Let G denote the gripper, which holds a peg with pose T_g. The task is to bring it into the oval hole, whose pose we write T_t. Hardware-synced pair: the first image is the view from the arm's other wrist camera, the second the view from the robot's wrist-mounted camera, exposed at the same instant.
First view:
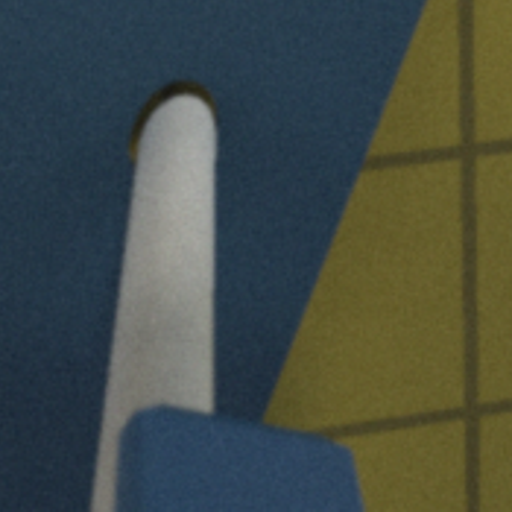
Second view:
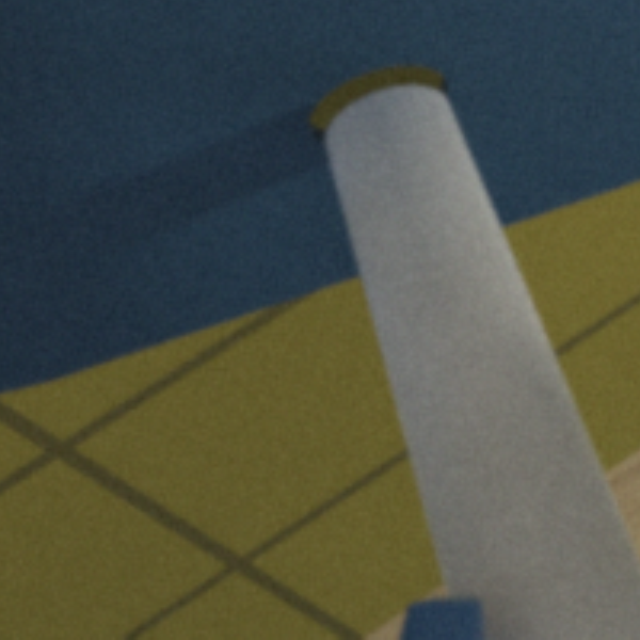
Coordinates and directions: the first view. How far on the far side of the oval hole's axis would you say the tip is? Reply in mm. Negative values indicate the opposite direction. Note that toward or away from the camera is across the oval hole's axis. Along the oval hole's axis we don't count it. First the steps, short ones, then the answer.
The first view: tip at [176, 141], oval hole at [173, 134]
The second view: tip at [386, 120], oval hole at [380, 106]
Let g be the gap along the axis, d the offset away from the first view's camera, and s the offset to the right in the first view
s ≈ 0.2 mm
In the first view it looks 0.9 mm out along the axis: 0.53 g + 0.85 d = 0.9
In the second view it looks 0.2 mm across the axis (right is positive): -0.91 d + 0.4 s = 0.2
Solving: g = 1.9 mm, d = -0.1 mm
So: -0.1
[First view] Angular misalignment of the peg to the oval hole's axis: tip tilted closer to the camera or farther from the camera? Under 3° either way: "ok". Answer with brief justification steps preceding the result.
If it were straight, the peg would be seen about 32° from end-on
It's seen about 28° from end-on
Its back end leans 32 - 28 = 4° closer to the camera, so its tip points farther from the camera
So: farther
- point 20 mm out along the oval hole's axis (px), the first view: [195, 241]
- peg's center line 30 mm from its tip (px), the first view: [164, 307]
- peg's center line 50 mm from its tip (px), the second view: [537, 559]
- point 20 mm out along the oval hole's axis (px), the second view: [429, 265]
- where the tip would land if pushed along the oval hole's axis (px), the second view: [382, 106]
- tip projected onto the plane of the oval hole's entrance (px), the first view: [174, 132]
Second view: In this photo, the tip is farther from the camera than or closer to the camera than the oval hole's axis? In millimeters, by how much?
farther, 0.1 mm
